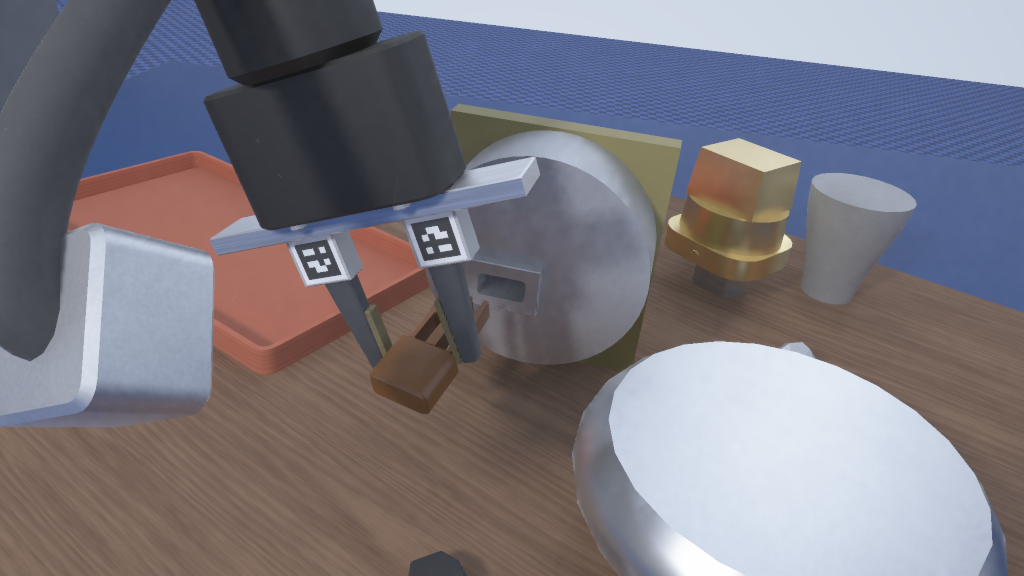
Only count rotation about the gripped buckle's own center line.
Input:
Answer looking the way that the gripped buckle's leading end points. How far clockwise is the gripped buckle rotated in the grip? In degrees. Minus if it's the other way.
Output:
19

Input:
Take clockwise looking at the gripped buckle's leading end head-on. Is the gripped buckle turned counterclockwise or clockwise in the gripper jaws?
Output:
Counterclockwise
